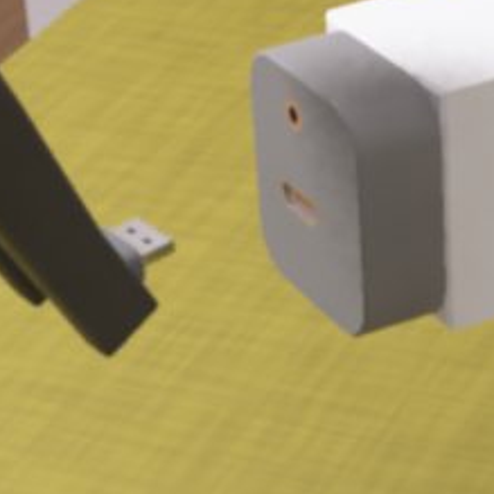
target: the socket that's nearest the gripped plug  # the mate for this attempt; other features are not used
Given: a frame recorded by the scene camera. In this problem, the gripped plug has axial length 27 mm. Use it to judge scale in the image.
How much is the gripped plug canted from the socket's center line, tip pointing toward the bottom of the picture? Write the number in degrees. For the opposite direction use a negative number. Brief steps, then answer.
Tip at (157, 237)
10 mm back along its center line: (118, 256)
If it were straight, that would be at (114, 249)
The difference has a component of 7.5 px toward the bottom of the picture
At about 4.77 px/mm, that's 7.5 / 4.77 = 1.6 mm
Its rear end leans asin(1.6 / 10) = 9° that way, so its tip points toward the top of the picture
Answer: -9
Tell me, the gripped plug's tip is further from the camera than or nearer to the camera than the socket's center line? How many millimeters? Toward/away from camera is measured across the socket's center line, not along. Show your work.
Tip at (157, 237), socket at (299, 204)
Gap along the axis ≈ 32.0 mm
Pushed straight in, it lands at (292, 197)
Its miss has a component of 4.5 px further from the camera
Scale that way ≈ 1.8 px/mm
Offset = 4.5 / 1.8 = 2.5 mm
Answer: Further, 2.5 mm
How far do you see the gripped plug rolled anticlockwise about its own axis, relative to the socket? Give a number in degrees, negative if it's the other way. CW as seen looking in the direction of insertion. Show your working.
Across its tip, its midline runs from (155, 227) to (159, 246)
Matched to the socket, that would run from (155, 227) to (159, 246)
So it's rolled about 0°
Answer: 0
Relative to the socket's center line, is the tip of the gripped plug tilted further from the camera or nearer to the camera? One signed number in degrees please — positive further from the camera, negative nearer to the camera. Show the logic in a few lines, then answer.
If it were straight, the gripped plug would be seen about 71° from end-on
It's seen about 65° from end-on
Its rear end leans 71 - 65 = 6° nearer to the camera, so its tip points further from the camera
Answer: 6
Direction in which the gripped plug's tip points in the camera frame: [0.83, -0.41, 0.39]
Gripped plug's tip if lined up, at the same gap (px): (163, 244)
